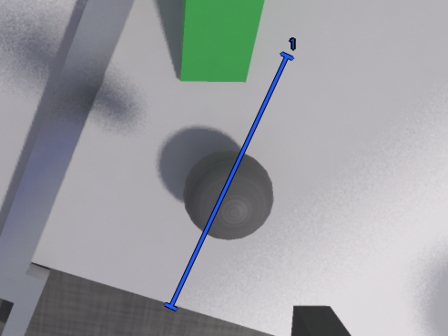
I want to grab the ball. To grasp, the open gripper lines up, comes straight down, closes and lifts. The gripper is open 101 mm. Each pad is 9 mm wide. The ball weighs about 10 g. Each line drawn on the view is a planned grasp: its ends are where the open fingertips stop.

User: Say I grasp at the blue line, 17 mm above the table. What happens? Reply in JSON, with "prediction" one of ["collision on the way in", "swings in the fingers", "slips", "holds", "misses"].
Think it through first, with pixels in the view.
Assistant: Open fingertips: [170, 306] and [287, 56]
Way in: clear.
The fingers overlap it by 15 mm from their tips.
Width at the pads: 31 mm
Once gripped, the pads press on it about 10° from head-on.
Weight: about 10 g
Center of mass: [227, 194], 2 mm horizontally from the middle of where it's gripped
The pads can hold that.
Answer: {"prediction": "holds"}
